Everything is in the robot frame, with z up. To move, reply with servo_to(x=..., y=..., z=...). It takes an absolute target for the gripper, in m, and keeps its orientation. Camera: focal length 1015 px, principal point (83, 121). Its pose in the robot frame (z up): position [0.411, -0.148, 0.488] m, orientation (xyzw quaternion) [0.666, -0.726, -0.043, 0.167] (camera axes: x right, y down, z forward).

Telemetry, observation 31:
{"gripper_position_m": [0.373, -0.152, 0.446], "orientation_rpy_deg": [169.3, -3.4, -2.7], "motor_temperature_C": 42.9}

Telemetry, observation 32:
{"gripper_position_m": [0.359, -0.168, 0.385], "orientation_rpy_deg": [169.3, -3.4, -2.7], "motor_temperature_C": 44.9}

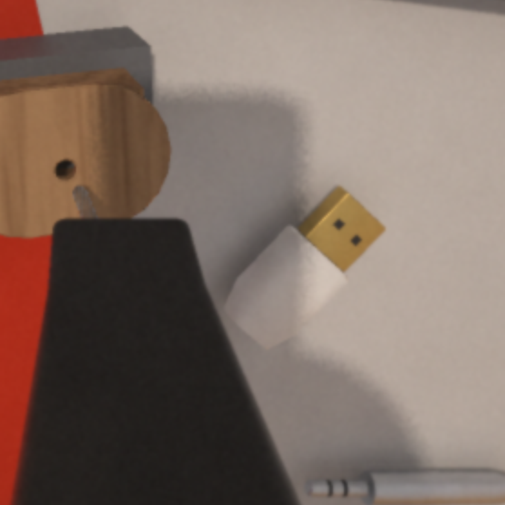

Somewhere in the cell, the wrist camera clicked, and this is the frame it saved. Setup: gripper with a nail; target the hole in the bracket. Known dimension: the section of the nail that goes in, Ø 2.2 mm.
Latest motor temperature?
44.9 C
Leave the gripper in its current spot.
servo_to(x=0.359, y=-0.168, z=0.385)
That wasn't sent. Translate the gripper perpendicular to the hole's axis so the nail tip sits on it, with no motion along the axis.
servo_to(x=0.361, y=-0.167, z=0.385)
